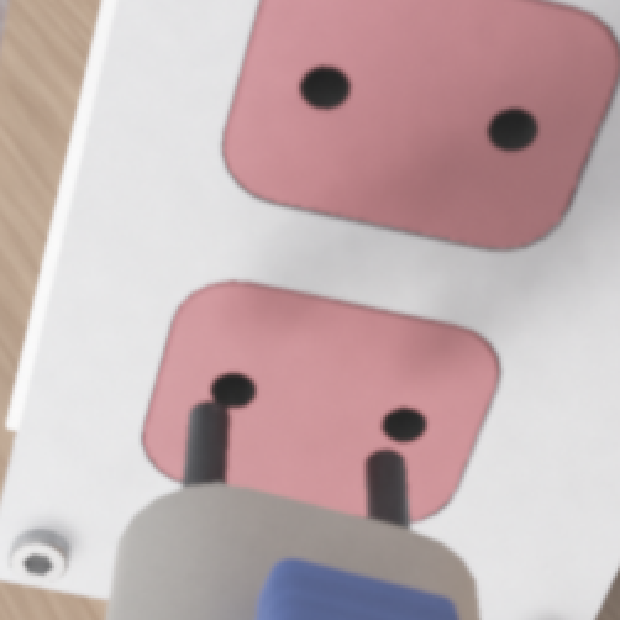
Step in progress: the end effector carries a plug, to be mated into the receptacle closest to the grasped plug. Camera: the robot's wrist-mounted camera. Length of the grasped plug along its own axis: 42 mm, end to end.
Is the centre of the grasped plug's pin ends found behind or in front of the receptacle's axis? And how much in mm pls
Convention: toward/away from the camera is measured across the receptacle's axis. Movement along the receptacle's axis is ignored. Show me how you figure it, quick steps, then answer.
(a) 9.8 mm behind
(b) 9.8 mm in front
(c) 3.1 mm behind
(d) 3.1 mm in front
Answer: Tip at (298, 437), receptacle at (319, 407)
Gap along the axis ≈ 8.3 mm
Pushed straight in, it lands at (298, 385)
Its miss has a component of 22.9 px toward the viewer
Scale that way ≈ 7.33 px/mm
Offset = 22.9 / 7.33 = 3.1 mm
Answer: d
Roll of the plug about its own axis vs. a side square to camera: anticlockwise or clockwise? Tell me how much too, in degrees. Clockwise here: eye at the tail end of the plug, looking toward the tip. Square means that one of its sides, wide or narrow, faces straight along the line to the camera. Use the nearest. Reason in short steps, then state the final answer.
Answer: Across its tip, its midline runs from (189, 408) to (403, 466)
Square to the camera, that would run from (184, 437) to (411, 438)
So it's rolled about 19° clockwise
Answer: Clockwise, 19°
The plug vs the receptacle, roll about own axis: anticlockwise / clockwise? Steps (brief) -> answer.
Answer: Across its tip, its midline runs from (189, 408) to (403, 466)
Matched to the receptacle, that would run from (187, 415) to (406, 459)
So it's rolled about 5° clockwise
Answer: Clockwise
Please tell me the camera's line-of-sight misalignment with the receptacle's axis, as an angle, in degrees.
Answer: 40°
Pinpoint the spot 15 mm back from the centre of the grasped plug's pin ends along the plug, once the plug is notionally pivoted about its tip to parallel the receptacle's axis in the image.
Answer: (297, 545)
